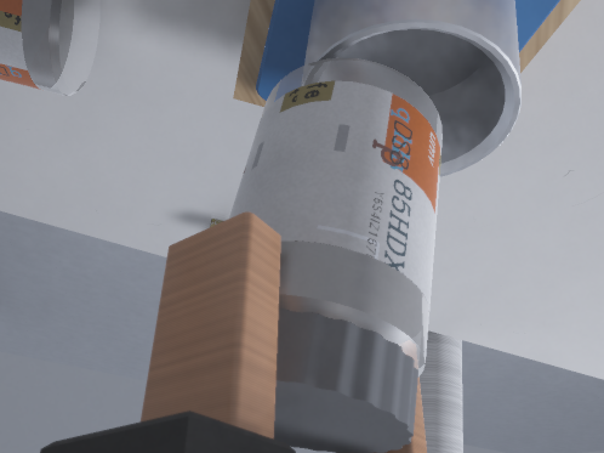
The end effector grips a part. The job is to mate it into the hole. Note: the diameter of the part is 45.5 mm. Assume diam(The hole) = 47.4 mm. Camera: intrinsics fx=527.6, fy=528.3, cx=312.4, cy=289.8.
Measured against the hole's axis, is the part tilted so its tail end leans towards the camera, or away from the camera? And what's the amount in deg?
towards, 5°
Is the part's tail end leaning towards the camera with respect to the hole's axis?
yes
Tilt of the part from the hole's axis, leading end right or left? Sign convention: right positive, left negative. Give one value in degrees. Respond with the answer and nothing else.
4
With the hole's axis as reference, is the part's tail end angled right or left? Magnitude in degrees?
left, 4°
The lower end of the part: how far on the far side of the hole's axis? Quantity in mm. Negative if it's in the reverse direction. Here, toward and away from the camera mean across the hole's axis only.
2.1
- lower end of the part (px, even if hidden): (351, 131)
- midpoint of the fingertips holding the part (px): (312, 303)
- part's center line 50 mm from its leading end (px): (318, 300)
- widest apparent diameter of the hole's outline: 193 px
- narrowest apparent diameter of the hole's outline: 138 px
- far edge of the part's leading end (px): (350, 185)
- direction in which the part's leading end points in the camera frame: [0.17, -0.86, 0.48]
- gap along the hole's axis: 3.7 mm
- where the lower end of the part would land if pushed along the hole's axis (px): (352, 120)
